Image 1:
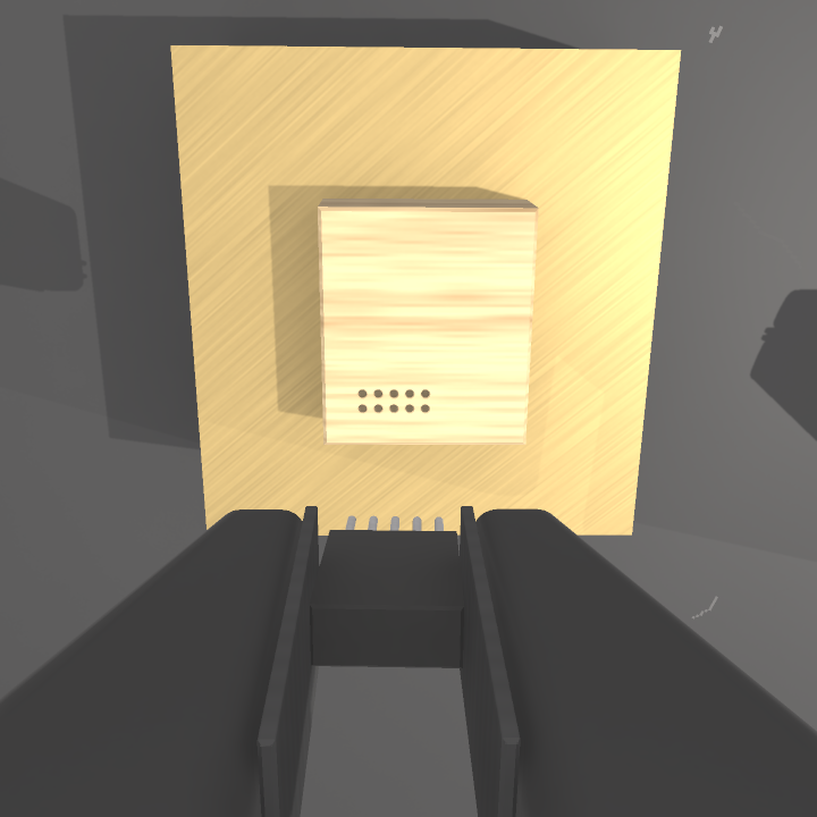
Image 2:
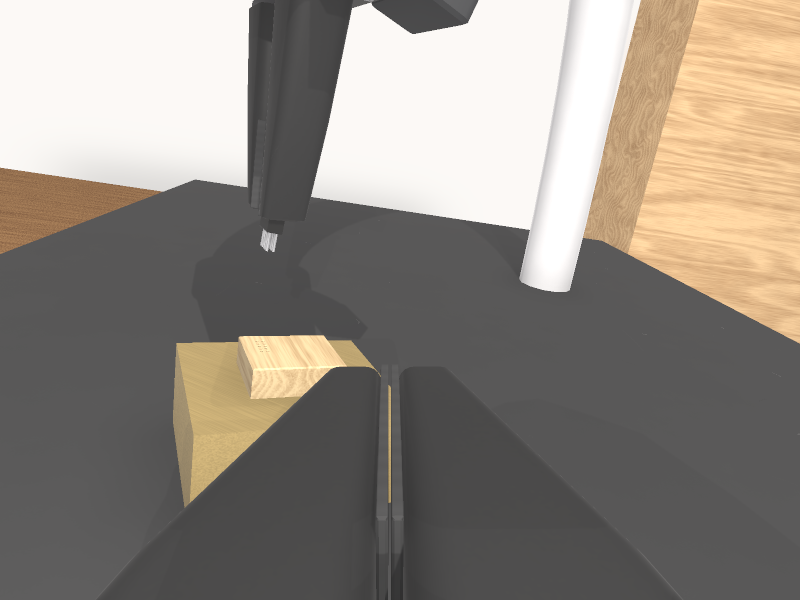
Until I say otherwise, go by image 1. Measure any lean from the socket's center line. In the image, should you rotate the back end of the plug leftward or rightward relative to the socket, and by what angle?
Rightward, 2.0°

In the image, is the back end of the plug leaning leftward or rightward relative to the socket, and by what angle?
Leftward, 2.0°

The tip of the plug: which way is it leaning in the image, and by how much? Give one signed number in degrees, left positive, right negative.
-2.0°

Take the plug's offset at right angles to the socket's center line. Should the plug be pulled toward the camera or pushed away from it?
pulled

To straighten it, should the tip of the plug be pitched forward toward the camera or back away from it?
The tip should be pitched forward toward the camera.

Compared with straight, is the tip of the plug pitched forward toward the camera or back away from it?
The tip is pitched back away from the camera.
